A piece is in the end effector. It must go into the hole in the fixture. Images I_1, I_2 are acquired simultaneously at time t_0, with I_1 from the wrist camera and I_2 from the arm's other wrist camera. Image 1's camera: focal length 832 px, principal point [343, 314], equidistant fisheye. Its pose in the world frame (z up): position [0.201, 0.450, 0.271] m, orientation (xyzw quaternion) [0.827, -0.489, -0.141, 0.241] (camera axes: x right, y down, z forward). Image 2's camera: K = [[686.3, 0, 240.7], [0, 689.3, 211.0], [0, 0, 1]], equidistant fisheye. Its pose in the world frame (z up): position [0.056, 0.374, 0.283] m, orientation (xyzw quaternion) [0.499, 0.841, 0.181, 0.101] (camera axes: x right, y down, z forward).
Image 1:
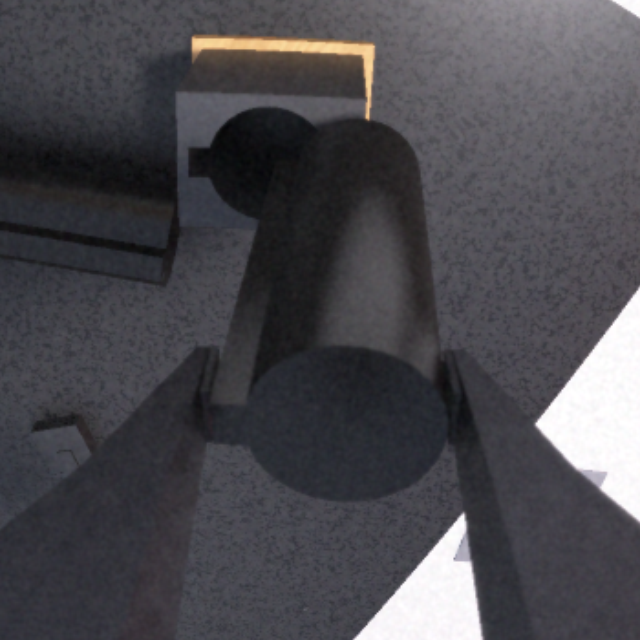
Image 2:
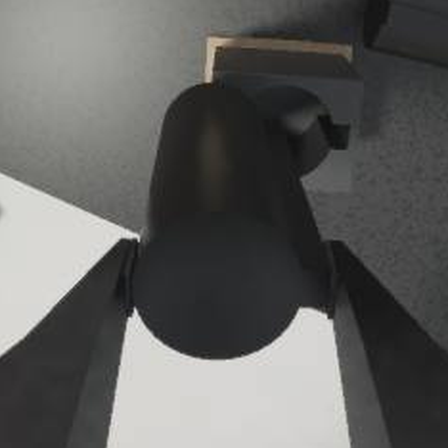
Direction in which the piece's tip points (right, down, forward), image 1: [0.04, -0.54, 0.84]
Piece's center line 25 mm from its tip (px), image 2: [213, 154]
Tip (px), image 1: [358, 177]
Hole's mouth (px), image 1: [268, 165]
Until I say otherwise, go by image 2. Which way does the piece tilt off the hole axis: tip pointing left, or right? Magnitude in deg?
2° left
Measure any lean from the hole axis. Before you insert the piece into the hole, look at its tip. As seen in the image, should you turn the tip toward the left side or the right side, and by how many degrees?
The right side, 2 degrees
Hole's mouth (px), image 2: [284, 133]
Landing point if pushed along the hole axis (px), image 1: [358, 172]
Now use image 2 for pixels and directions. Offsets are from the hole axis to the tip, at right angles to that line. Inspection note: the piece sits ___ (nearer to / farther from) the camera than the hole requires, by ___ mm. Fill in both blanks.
Nearer to, 4.2 mm
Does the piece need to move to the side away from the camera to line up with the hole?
Yes
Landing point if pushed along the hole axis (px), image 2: [212, 127]
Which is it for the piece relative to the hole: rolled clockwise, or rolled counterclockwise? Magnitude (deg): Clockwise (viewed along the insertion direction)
2° counterclockwise
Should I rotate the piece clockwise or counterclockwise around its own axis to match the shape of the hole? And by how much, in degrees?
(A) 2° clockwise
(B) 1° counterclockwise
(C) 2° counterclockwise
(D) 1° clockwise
A
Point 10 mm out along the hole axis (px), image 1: [265, 178]
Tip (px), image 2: [212, 131]
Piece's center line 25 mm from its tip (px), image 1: [356, 214]
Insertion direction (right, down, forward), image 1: [0.00, -0.54, 0.84]
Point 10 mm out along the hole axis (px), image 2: [286, 142]
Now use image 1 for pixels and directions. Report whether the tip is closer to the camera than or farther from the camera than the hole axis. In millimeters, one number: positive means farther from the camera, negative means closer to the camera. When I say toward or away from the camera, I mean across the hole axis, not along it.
0.0
